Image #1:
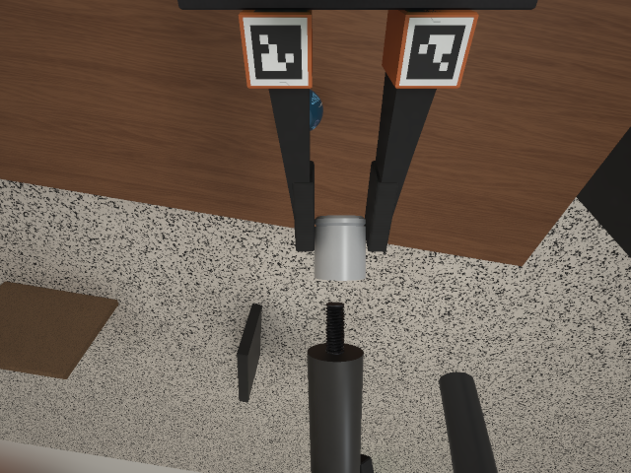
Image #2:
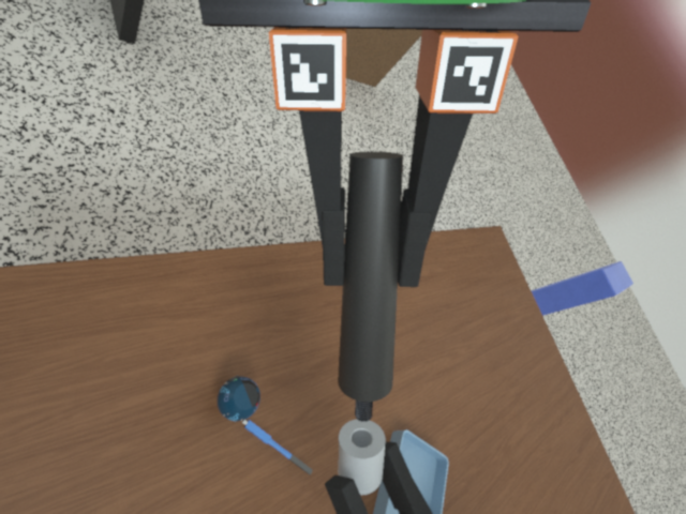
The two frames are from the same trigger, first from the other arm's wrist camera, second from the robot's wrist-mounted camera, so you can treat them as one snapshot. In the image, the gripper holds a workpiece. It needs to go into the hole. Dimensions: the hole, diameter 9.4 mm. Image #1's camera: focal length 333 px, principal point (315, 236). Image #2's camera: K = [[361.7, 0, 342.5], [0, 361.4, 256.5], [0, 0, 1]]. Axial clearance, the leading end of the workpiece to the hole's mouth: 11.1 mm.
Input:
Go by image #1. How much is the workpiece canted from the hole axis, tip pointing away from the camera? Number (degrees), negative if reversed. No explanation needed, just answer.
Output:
0
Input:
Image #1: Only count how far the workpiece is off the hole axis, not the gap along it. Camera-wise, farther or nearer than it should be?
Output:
Farther
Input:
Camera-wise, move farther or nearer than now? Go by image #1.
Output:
Nearer
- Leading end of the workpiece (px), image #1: (335, 303)
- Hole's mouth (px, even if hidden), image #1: (339, 277)
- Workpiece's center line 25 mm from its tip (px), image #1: (335, 363)
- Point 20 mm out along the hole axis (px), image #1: (339, 325)
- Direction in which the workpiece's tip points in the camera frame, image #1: [0.00, -1.00, 0.00]
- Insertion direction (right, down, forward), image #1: [0.00, -1.00, 0.00]
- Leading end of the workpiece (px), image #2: (363, 415)
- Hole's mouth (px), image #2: (361, 437)
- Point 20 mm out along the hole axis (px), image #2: (363, 404)
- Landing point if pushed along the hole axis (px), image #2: (362, 433)
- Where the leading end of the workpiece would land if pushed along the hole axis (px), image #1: (335, 276)
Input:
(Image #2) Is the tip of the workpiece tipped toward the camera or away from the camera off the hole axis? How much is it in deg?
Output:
0°
